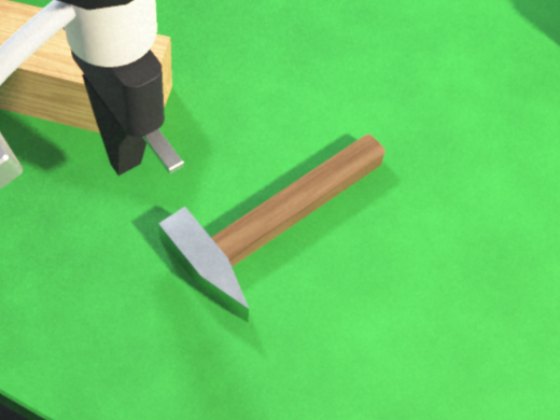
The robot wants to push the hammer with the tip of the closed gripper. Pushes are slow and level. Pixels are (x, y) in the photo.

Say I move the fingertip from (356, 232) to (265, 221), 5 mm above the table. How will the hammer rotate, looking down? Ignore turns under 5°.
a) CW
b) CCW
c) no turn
b
